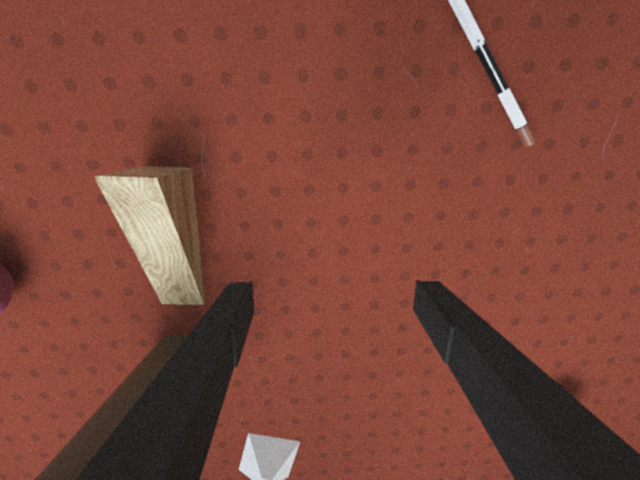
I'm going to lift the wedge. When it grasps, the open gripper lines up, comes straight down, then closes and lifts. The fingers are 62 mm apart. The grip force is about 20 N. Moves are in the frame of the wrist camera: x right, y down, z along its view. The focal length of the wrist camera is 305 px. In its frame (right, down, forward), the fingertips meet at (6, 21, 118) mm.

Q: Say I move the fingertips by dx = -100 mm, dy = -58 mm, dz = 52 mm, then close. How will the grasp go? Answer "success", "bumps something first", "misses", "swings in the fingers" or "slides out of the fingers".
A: success

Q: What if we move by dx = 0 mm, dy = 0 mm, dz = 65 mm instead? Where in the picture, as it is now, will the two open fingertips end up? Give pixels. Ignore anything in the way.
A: (277, 276) and (380, 275)

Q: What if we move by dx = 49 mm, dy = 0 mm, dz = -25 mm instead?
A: (400, 311) and (600, 309)
